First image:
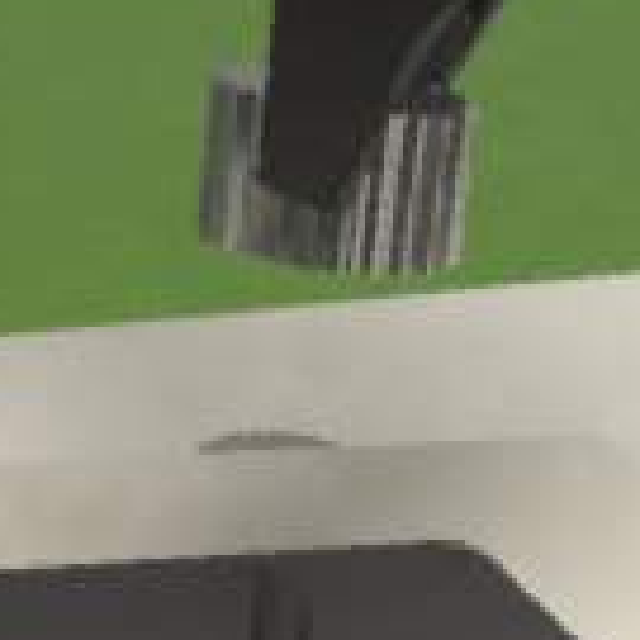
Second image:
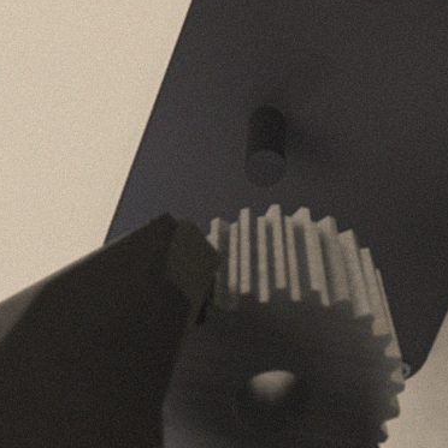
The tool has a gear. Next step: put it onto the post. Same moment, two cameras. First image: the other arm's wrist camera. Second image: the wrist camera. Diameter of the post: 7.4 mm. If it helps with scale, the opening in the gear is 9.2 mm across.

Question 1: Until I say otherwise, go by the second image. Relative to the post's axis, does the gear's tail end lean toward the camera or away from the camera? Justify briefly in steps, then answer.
Leading end at (268, 307)
10 mm back along its center line: (270, 354)
If it were straight, that would be at (267, 351)
The difference has a component of 3.1 px away from the camera
At about 6.81 px/mm, that's 3.1 / 6.81 = 0.5 mm
Its tail end leans asin(0.5 / 10) = 3° that way, so its leading end points toward the camera
Answer: away

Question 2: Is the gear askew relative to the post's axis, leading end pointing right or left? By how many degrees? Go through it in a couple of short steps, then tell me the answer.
Leading end at (268, 307)
10 mm back along its center line: (270, 354)
If it were straight, that would be at (267, 351)
The difference has a component of 2.6 px right
At about 8.04 px/mm, that's 2.6 / 8.04 = 0.3 mm
Its tail end leans asin(0.3 / 10) = 2° that way, so its leading end points left
Answer: 2° left

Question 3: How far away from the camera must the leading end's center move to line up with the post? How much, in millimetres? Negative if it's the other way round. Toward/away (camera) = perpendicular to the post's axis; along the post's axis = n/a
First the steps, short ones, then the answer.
The second image: leading end at (268, 307), post at (265, 168)
The first image: leading end at (327, 242), post at (287, 562)
Let g be the gap along the axis, d the offset away from the second image's camera, and s the offset to the right in the second image
s ≈ 0.8 mm
In the second image it looks 19.0 mm out along the axis: 0.41 g + 0.91 d - 0.01 s = 19.0
In the first image it looks 39.0 mm out along the axis: 0.92 g + 0.26 d + 0.29 s = 39.0
Solving: g = 41.5 mm, d = 2.2 mm
Answer: -2.2
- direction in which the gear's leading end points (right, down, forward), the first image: [-0.14, 0.94, 0.30]
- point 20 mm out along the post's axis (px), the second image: (264, 220)
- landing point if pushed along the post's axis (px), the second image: (269, 179)
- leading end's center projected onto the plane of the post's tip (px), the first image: (296, 557)
